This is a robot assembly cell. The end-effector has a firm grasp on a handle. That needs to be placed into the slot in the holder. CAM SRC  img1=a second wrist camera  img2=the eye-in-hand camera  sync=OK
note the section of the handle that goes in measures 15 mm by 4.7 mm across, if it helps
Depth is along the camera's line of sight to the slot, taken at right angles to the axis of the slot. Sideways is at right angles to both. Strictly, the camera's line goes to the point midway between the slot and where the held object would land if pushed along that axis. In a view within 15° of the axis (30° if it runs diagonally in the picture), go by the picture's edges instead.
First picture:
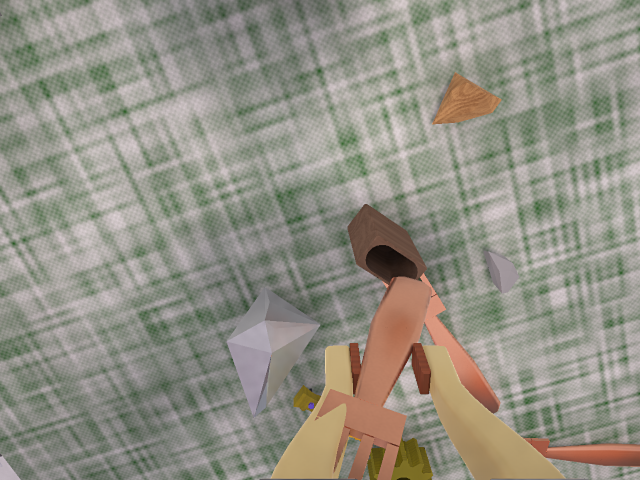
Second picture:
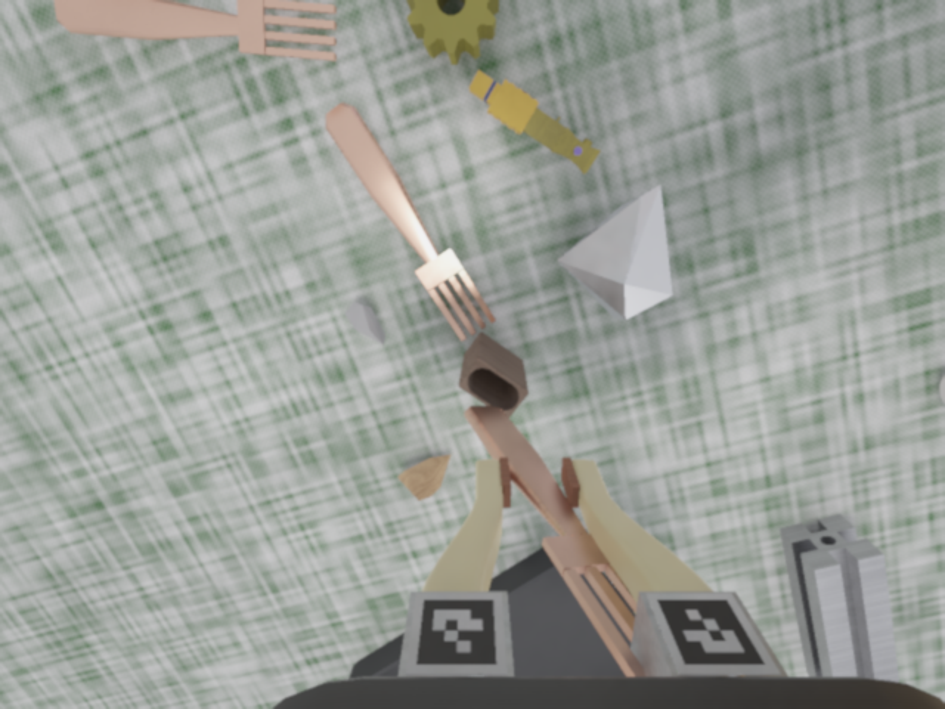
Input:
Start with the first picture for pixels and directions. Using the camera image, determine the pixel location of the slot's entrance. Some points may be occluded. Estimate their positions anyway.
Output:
(391, 266)

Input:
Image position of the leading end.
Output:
(412, 282)

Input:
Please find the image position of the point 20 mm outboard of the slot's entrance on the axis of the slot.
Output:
(401, 290)

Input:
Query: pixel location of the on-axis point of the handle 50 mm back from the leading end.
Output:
(385, 356)

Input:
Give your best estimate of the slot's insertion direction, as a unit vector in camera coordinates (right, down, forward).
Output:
[-0.04, -0.38, 0.93]

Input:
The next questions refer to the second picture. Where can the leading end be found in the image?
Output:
(480, 408)

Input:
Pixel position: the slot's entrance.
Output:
(493, 389)

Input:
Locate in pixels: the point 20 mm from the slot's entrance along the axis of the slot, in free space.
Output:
(493, 410)

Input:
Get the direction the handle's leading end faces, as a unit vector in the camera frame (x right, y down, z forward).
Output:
[-0.31, -0.33, 0.89]

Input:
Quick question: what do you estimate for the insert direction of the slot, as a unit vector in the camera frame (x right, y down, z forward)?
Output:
[0.04, -0.31, 0.95]

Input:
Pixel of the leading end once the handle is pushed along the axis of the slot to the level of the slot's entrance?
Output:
(481, 391)

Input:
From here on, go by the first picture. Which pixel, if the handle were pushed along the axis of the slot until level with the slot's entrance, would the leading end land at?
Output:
(404, 263)

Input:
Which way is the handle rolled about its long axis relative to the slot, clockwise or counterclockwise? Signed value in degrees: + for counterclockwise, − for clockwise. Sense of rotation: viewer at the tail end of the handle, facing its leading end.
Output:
25

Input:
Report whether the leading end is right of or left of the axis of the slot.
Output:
right

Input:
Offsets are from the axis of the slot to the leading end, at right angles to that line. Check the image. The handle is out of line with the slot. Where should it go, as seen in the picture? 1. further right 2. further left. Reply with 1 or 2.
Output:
2

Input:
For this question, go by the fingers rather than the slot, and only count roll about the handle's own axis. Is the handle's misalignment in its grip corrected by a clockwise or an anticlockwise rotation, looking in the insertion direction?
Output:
Anticlockwise

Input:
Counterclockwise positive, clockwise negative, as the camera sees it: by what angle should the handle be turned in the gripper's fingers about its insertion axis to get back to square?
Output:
10°

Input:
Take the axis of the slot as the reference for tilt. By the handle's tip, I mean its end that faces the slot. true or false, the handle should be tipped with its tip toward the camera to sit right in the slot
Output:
true

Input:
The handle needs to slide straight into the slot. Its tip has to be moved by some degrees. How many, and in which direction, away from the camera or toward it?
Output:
11 degrees, toward the camera.
